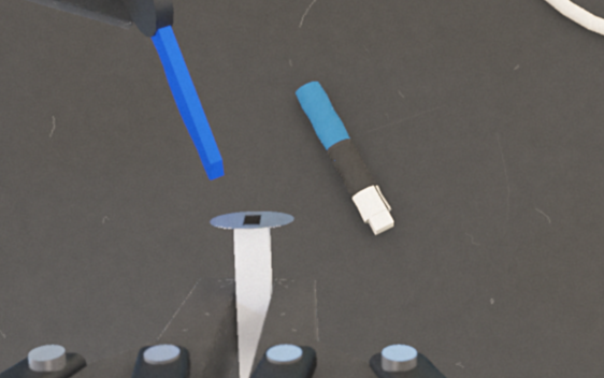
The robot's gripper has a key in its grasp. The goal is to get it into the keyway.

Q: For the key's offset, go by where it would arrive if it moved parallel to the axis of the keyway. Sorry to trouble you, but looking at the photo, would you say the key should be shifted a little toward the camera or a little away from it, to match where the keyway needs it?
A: toward
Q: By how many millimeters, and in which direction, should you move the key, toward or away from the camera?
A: 26.8 mm toward the camera
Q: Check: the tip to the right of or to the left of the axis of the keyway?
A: left
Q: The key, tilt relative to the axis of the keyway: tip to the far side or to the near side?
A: near side
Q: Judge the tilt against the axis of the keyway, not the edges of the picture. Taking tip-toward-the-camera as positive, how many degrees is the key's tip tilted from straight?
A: 4 degrees
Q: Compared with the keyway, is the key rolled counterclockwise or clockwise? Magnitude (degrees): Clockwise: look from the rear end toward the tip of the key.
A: counterclockwise, 22 deg
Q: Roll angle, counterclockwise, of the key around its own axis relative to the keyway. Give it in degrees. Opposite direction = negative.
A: 22
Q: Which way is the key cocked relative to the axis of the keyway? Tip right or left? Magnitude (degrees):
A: right, 18 deg
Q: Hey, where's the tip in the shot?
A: (216, 177)
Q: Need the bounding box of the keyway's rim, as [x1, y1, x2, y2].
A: [242, 214, 261, 225]
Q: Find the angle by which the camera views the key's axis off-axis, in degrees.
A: 85 deg
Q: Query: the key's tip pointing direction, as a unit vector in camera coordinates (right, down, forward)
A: [0.33, 0.93, 0.16]
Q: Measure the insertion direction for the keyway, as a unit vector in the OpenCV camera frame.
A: [0.01, 0.98, 0.18]
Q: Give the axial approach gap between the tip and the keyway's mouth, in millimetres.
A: 2.9 mm
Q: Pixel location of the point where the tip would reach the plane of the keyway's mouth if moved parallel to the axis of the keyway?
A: (217, 192)
